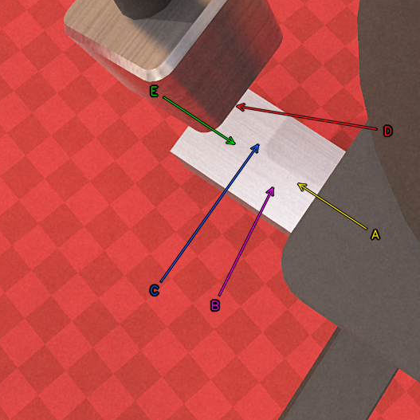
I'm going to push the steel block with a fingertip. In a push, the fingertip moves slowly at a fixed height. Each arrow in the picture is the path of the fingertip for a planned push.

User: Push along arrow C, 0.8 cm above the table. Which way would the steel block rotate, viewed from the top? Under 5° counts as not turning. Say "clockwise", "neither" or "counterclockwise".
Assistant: clockwise
